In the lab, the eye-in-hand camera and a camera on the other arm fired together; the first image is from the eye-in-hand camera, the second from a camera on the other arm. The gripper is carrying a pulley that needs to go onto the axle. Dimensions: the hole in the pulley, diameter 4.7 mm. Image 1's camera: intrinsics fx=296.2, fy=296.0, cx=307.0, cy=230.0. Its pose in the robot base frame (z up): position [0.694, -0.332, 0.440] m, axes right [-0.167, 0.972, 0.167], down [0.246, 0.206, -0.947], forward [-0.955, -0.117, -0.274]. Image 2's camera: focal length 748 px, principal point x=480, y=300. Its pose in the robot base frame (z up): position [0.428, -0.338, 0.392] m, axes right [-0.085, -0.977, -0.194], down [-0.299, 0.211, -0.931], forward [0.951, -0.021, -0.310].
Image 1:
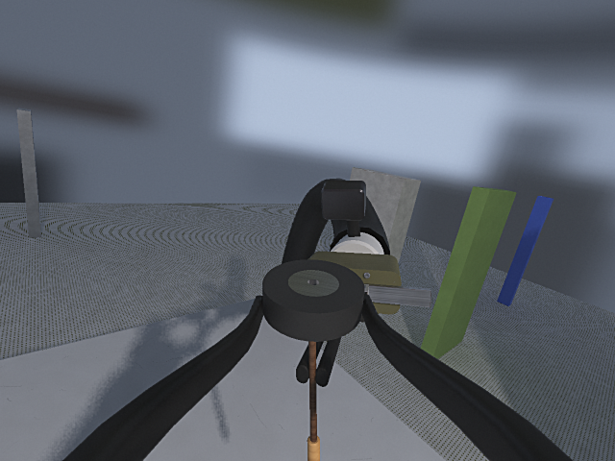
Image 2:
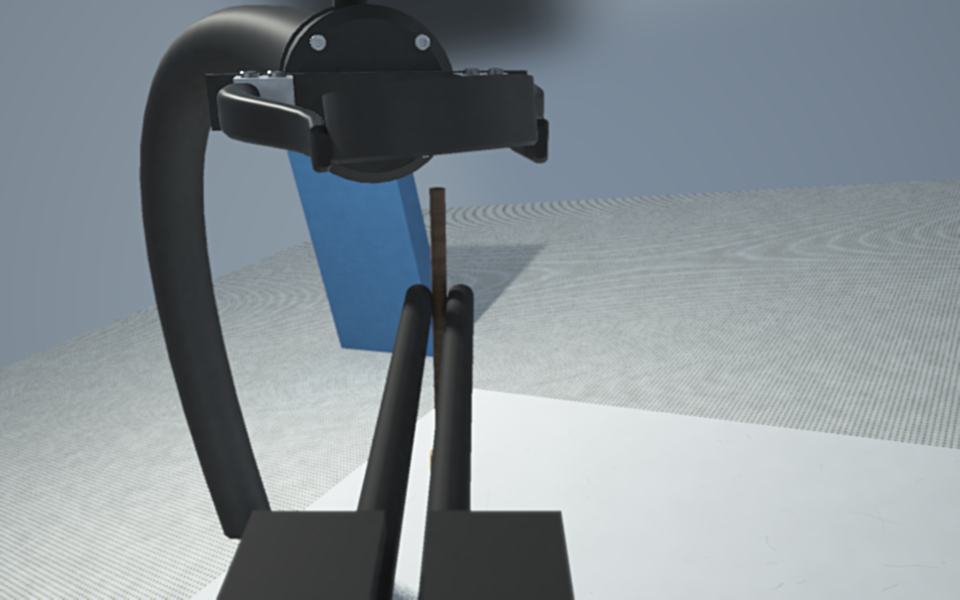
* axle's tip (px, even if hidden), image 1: x=312, y=322
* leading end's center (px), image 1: x=312, y=308
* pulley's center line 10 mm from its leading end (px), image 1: x=313, y=288
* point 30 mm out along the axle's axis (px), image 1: x=311, y=255
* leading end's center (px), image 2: x=435, y=153
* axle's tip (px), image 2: x=437, y=188
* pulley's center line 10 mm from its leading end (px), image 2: x=430, y=102
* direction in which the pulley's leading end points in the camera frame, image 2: [0.09, 0.97, 0.21]
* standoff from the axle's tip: 7 mm
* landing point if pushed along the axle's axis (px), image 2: x=436, y=187
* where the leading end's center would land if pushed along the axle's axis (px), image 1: x=312, y=323
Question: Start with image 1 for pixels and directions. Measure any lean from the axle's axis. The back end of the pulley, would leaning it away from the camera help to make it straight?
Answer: Yes
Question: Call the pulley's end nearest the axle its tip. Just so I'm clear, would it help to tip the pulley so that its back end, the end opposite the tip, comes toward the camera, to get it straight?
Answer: No
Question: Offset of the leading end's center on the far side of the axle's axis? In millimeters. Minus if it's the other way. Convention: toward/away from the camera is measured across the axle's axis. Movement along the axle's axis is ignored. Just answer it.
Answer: -1
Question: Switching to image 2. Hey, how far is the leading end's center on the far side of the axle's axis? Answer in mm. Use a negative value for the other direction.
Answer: +1
